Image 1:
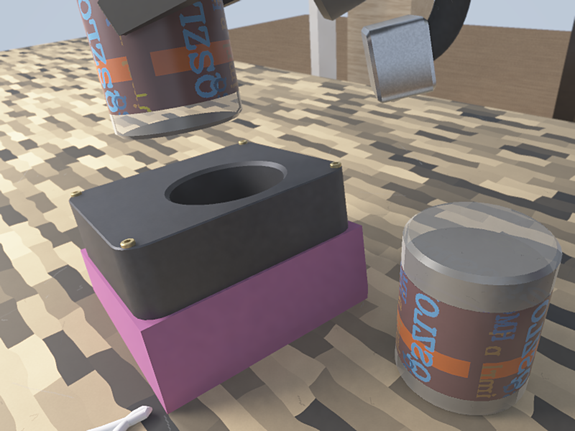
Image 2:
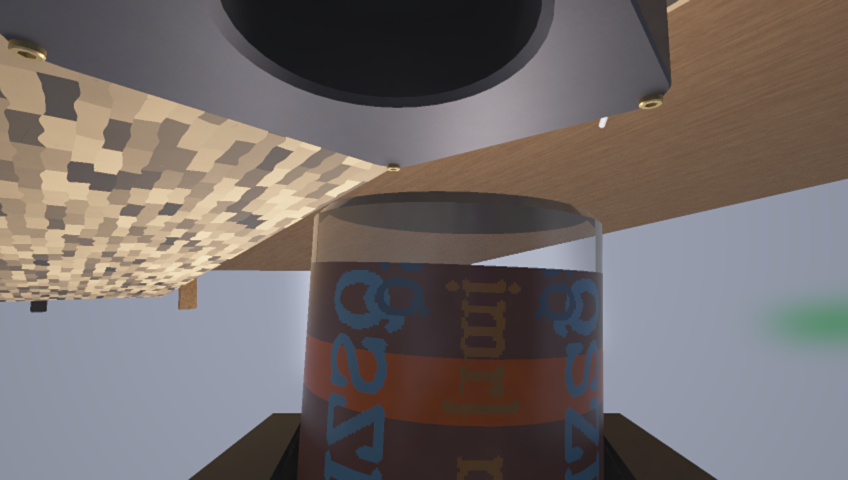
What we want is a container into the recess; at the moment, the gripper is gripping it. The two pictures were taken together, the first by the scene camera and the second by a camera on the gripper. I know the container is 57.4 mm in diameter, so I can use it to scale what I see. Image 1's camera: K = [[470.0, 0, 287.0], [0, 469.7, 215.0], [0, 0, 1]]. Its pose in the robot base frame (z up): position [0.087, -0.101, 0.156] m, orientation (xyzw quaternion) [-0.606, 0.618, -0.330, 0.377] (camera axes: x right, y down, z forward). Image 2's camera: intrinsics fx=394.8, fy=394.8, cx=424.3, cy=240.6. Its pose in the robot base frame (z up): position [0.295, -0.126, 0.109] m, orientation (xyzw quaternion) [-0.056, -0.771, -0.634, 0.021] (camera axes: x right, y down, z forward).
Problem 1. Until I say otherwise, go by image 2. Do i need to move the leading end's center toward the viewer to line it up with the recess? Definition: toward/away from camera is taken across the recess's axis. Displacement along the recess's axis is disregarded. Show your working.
Image 2: leading end at (454, 219), recess at (384, 36)
Image 1: leading end at (181, 124), recess at (226, 180)
Let g be the gap along the axis, d the offset away from image 2's camera, and s the offset to the right in image 2
s ≈ 14.4 mm
In image 2 it looks 33.5 mm out along the axis: 0.84 g + 0.54 d - 0.05 s = 33.5
In image 1 it looks -14.6 mm across the axis (right is positive): -0.96 d - 0.28 s = -14.6
Solving: g = 33.7 mm, d = 11.0 mm
So: yes
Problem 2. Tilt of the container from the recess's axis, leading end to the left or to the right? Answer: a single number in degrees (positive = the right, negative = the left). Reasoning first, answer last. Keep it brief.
Leading end at (454, 219)
50 mm back along its center line: (446, 466)
If it were straight, that would be at (454, 467)
The difference has a component of 7.8 px to the left
At about 5.0 px/mm, that's 7.8 / 5.0 = 1.6 mm
Its back end leans asin(1.6 / 50) = 2° that way, so its leading end points to the right
So: 2
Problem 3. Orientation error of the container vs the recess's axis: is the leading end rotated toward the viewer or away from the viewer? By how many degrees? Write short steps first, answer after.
Leading end at (454, 219)
50 mm back along its center line: (446, 466)
If it were straight, that would be at (454, 467)
The difference has a component of 1.0 px away from the viewer
At about 2.36 px/mm, that's 1.0 / 2.36 = 0.4 mm
Its back end leans asin(0.4 / 50) = 0° that way
So: 0 deg
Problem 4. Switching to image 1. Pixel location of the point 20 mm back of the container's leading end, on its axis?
(170, 79)
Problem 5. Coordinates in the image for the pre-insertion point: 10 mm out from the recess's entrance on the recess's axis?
(222, 161)
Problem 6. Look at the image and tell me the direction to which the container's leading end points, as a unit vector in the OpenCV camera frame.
[0.15, 0.92, 0.36]
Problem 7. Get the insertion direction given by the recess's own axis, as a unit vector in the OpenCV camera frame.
[0.15, 0.91, 0.39]
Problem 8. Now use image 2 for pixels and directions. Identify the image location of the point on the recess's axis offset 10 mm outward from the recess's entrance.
(384, 86)
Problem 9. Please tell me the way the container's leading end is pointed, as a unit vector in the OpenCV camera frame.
[0.04, -0.99, 0.10]
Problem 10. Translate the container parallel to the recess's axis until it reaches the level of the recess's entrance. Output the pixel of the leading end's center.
(454, 68)
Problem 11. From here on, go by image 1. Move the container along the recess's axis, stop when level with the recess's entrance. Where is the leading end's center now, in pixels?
(197, 193)
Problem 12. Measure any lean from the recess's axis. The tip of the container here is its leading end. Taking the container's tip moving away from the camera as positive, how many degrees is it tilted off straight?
-2°
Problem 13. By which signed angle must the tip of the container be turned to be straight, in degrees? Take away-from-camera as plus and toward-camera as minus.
+2°
